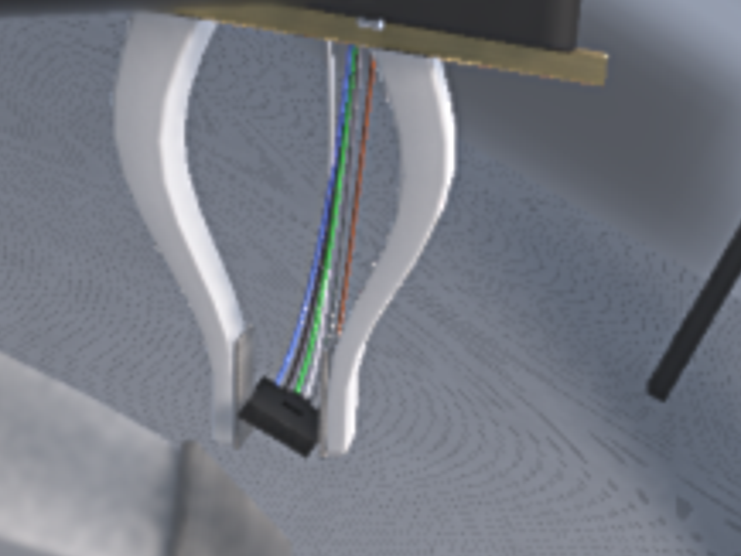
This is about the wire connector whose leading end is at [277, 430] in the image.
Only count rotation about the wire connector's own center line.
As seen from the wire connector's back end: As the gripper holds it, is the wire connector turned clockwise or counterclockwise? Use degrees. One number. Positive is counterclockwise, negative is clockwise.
29.2
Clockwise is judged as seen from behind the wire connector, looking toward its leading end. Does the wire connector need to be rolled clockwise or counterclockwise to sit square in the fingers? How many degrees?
Clockwise, 29.2°
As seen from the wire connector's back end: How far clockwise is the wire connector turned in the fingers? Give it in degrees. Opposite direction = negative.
-29.2
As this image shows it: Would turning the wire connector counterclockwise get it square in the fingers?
Yes
